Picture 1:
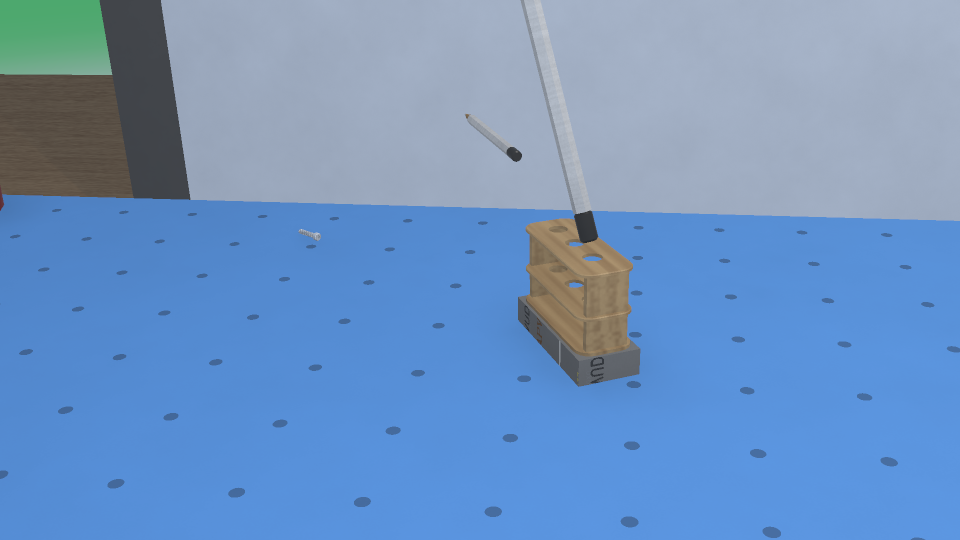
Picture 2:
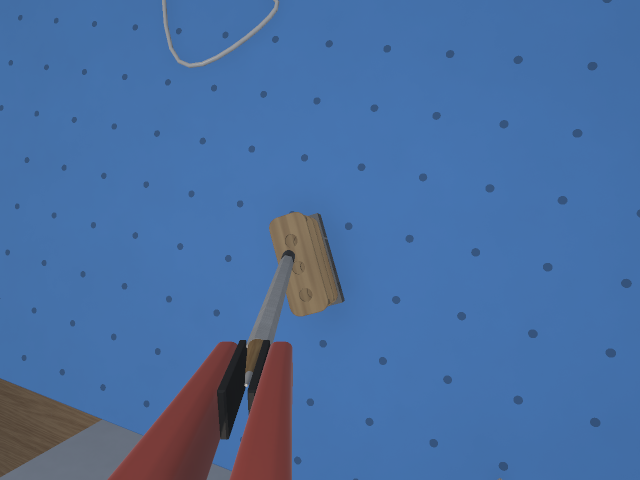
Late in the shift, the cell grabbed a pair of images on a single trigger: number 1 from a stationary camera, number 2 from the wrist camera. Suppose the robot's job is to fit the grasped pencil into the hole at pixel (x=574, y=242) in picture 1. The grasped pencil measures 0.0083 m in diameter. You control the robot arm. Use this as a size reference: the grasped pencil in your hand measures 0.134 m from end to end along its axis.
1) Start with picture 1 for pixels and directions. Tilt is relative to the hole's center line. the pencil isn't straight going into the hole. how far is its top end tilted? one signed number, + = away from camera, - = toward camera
+13°
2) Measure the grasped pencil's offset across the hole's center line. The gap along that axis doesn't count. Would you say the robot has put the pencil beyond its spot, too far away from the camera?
No
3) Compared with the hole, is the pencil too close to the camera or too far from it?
Too close
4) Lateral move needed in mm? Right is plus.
-6.6 mm
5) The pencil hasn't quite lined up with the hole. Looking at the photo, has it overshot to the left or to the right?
It has overshot to the right.
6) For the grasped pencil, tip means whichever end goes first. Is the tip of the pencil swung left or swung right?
It's swung right.
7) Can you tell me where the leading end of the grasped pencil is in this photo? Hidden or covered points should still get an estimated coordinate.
(589, 241)
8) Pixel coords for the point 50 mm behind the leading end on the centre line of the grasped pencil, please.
(562, 130)
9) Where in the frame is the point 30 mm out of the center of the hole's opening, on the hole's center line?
(575, 179)
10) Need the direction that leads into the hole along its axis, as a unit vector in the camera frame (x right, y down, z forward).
[0.03, 0.92, 0.39]
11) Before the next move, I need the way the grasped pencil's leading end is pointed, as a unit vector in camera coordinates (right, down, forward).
[0.25, 0.96, 0.15]
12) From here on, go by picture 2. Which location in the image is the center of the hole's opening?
(298, 267)
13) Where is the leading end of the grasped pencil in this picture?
(288, 255)
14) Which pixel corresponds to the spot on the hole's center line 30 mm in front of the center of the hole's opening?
(283, 269)
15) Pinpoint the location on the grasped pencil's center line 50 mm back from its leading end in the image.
(280, 281)
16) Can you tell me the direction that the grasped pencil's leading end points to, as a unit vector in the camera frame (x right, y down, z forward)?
[0.00, -0.21, 0.98]
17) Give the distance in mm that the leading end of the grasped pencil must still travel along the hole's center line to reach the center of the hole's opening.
3.6 mm
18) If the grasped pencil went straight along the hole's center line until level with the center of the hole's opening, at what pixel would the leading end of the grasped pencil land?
(290, 255)
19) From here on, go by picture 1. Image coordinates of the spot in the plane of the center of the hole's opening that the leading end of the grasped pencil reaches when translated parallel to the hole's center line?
(589, 248)
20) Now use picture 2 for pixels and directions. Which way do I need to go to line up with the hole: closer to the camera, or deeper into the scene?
Closer to the camera.
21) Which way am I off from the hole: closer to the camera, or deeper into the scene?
Deeper into the scene.
